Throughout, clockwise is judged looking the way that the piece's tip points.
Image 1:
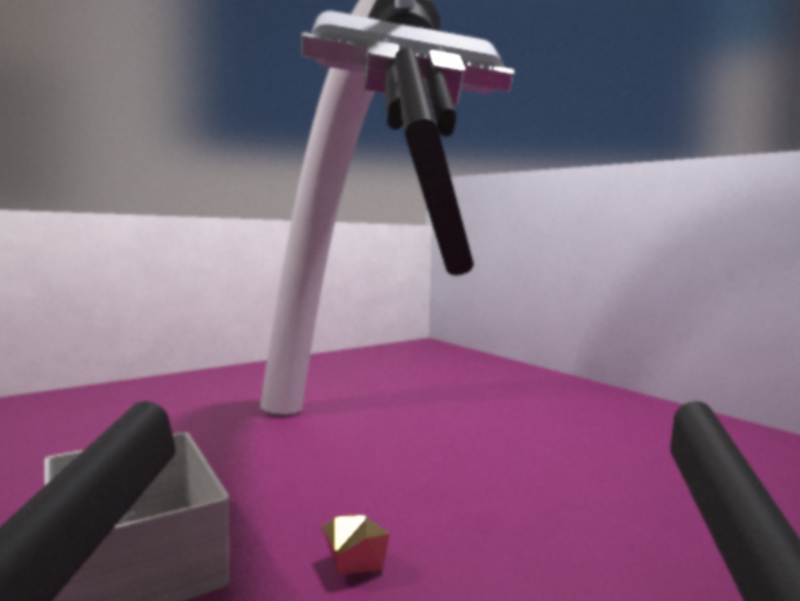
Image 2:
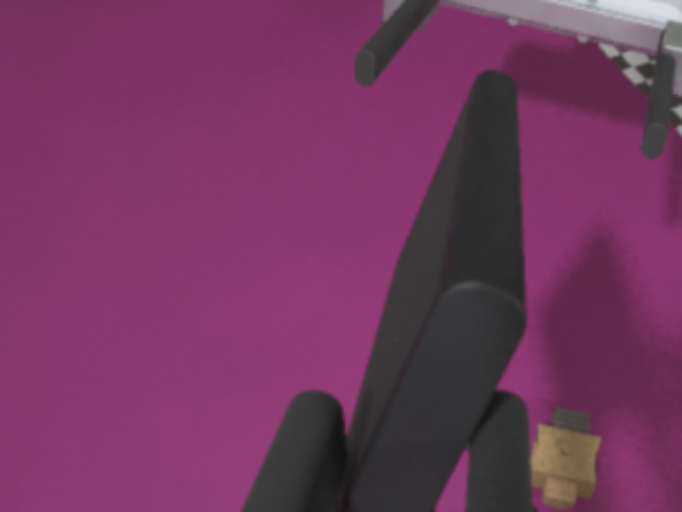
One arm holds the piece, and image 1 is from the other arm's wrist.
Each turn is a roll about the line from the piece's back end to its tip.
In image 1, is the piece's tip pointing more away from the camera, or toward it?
toward
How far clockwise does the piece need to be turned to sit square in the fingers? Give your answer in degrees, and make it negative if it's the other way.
-24
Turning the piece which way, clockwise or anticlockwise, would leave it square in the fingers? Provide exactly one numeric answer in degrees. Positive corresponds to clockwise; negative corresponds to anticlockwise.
-24
